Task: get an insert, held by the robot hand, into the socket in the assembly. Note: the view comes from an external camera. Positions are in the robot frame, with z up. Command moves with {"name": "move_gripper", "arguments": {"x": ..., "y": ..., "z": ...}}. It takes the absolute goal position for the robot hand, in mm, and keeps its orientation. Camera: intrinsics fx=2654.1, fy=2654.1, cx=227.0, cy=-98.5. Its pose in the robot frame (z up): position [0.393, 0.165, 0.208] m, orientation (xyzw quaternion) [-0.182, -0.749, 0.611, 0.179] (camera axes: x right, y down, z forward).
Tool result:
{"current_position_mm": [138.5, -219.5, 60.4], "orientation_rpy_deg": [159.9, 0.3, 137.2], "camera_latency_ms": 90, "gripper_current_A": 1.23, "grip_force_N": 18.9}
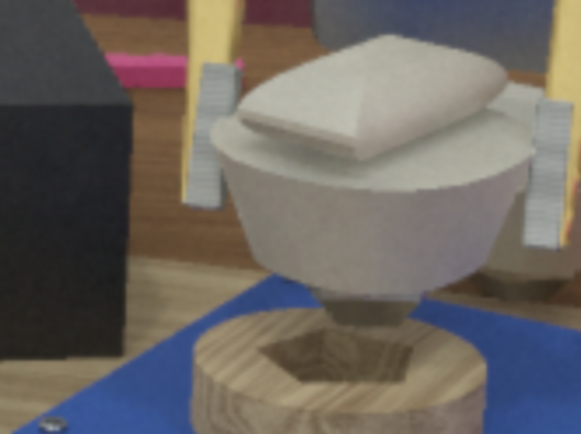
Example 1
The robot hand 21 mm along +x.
{"name": "move_gripper", "arguments": {"x": 159.5, "y": -219.5, "z": 60.4}}
